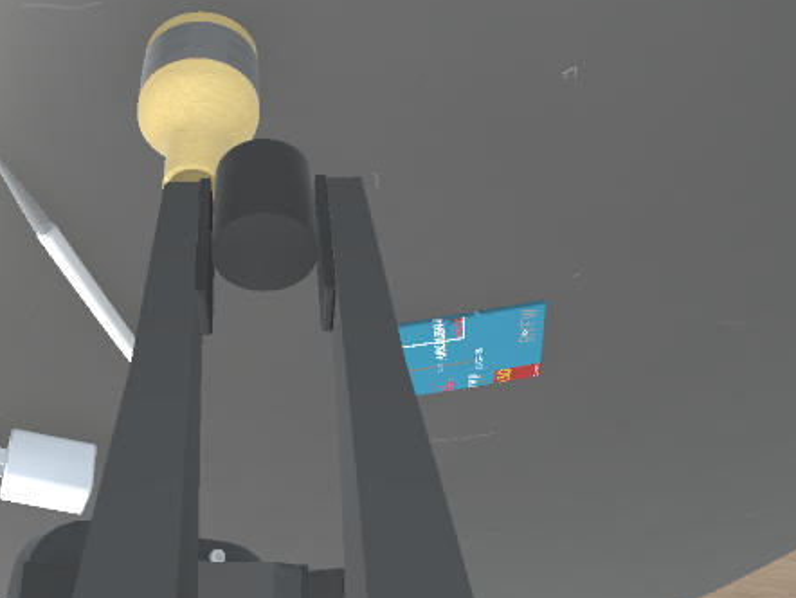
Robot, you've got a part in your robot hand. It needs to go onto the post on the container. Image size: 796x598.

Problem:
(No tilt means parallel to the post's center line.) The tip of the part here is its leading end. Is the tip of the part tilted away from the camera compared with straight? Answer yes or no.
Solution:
yes

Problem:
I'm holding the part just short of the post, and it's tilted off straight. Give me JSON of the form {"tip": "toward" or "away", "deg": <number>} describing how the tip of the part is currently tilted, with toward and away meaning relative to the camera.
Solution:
{"tip": "away", "deg": 5}

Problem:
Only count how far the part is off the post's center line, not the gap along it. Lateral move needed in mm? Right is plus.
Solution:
-13.4 mm

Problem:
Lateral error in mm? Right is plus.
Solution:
13.4 mm

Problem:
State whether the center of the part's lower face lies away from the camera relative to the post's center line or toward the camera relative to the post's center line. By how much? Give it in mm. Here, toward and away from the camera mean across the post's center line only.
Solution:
Toward, 4.9 mm

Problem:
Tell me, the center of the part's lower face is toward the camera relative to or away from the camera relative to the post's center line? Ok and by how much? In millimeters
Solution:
Toward, 4.9 mm

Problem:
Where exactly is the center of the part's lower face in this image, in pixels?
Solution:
(263,177)

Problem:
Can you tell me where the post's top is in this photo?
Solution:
(193,187)

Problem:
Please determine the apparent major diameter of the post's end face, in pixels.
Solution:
62 px

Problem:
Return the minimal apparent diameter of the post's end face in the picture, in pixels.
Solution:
44 px

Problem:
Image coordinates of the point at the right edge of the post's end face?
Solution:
(224,188)

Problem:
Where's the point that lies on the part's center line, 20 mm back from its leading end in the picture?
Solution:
(264,249)

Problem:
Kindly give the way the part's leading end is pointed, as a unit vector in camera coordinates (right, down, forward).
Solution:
[0.03, -0.63, 0.78]

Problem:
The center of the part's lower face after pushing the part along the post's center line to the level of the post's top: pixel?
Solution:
(263,170)

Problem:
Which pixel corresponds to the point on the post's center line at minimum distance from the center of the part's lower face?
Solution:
(193,194)

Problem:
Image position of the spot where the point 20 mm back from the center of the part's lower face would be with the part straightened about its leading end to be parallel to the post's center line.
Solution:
(265,256)

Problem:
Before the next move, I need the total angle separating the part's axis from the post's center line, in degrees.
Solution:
5 degrees
